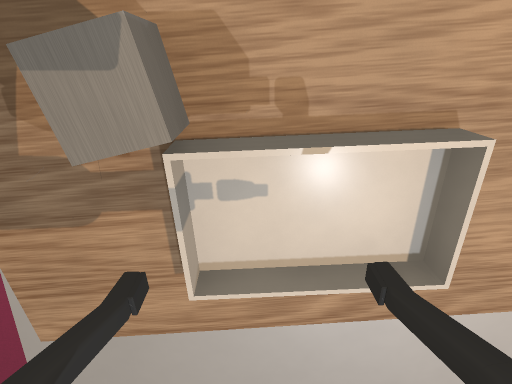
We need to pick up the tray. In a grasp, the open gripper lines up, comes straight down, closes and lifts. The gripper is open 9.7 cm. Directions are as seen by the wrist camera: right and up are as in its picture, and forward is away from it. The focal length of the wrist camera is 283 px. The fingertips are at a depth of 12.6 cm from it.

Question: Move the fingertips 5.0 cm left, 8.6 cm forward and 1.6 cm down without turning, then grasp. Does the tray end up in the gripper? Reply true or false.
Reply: true

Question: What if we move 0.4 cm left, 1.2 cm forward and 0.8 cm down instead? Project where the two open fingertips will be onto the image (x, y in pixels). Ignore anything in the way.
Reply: [148, 288] and [348, 280]

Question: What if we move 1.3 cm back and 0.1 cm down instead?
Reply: [135, 292] and [378, 283]

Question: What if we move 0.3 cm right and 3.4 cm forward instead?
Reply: [175, 260] and [346, 254]

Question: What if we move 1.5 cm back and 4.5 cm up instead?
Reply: [133, 177] and [380, 168]

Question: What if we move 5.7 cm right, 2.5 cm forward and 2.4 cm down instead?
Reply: [272, 310] and [454, 303]

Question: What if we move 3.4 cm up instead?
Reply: [147, 202] and [365, 194]

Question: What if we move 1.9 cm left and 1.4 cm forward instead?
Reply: [119, 270] and [315, 262]
